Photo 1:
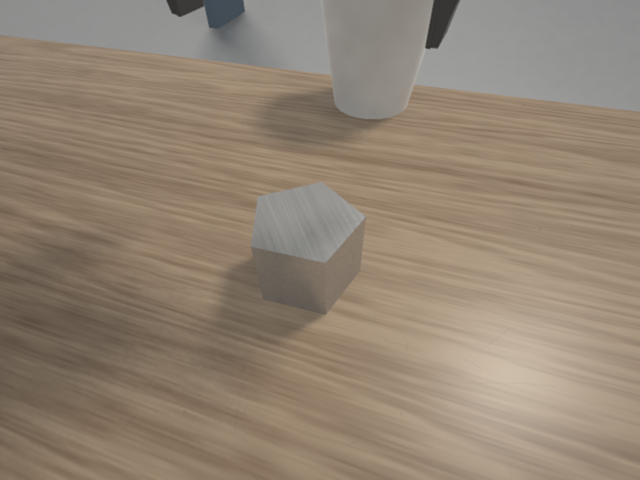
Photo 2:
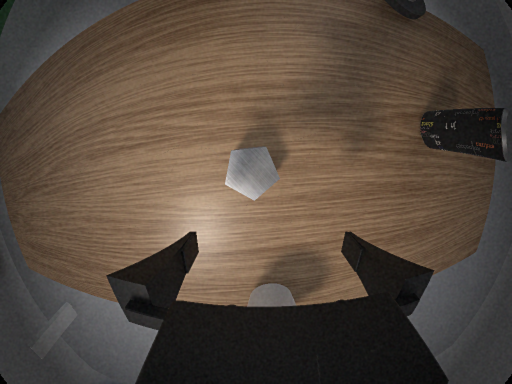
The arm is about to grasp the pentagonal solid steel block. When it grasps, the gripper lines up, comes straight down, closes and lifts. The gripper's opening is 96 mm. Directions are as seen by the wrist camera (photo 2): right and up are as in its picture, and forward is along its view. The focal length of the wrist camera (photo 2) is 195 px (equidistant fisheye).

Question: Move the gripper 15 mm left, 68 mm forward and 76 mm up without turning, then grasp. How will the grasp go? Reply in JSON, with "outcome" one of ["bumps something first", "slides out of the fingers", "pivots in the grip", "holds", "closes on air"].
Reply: {"outcome": "holds"}

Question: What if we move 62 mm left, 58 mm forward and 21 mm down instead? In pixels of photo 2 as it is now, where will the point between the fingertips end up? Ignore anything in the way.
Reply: [202, 248]

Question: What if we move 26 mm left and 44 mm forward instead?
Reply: [237, 230]
